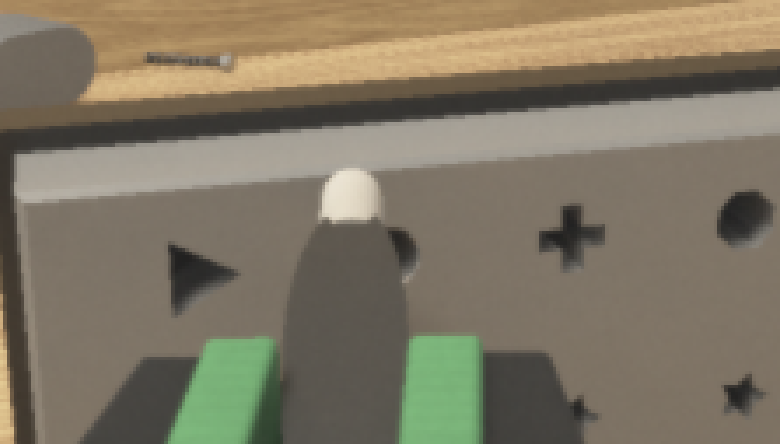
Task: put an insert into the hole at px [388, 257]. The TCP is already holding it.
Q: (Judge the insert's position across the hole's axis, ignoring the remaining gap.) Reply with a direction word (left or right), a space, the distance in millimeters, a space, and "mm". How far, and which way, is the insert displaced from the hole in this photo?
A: left 5 mm
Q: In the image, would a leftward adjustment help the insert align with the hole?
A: No
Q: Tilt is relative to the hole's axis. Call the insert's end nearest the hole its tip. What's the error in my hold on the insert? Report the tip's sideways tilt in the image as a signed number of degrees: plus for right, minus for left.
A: 11°
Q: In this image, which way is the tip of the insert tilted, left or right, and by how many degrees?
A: Right, 11 degrees
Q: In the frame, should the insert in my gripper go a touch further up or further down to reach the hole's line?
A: down
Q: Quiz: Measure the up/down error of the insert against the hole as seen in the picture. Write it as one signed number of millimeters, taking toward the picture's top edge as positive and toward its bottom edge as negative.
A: +9 mm
